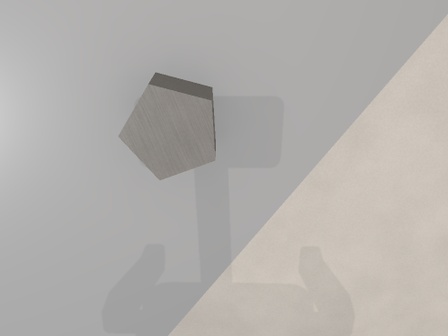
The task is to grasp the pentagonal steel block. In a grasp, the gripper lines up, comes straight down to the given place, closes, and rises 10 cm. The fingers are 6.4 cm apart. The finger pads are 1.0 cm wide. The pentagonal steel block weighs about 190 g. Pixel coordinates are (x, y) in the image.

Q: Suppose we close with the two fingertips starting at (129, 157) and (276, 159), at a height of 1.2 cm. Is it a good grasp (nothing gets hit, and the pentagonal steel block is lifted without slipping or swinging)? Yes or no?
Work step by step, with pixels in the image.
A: Way in: clear.
The fingers overlap it by 1.1 cm from their tips.
They meet a corner or a slope.
That's too steep for friction to hold.
Answer: No
